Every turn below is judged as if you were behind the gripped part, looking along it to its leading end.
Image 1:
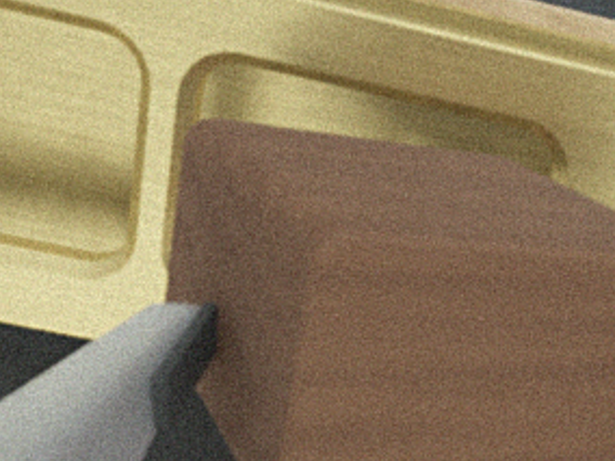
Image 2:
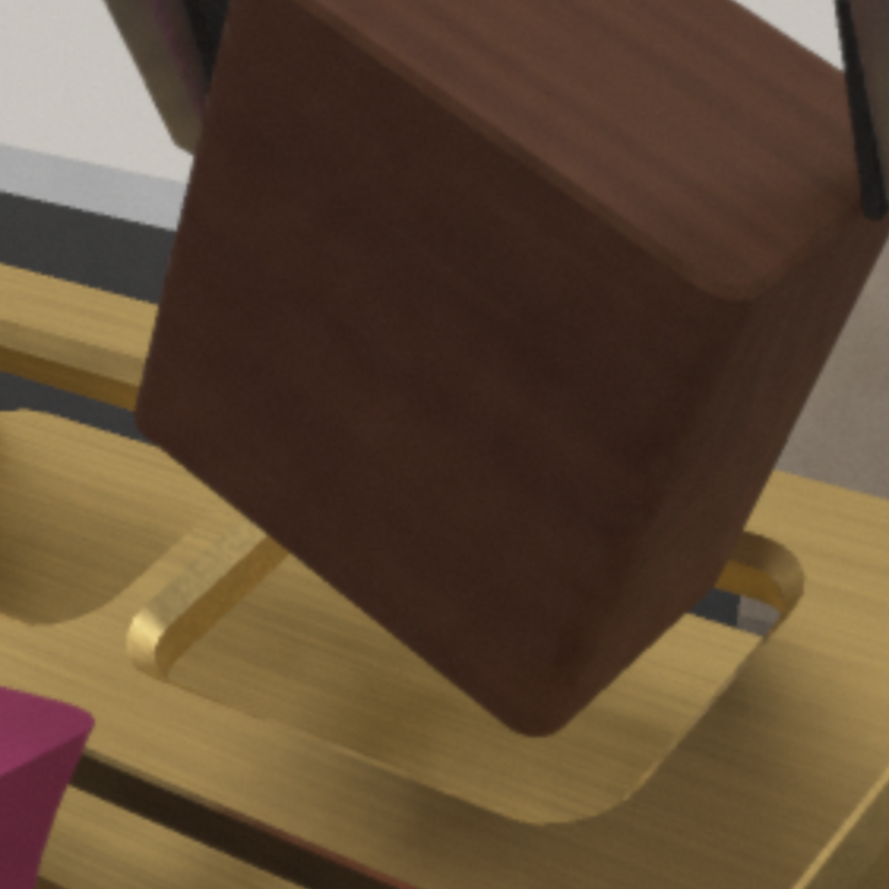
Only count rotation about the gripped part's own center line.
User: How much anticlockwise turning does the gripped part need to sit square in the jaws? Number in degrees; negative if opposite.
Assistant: 9.8
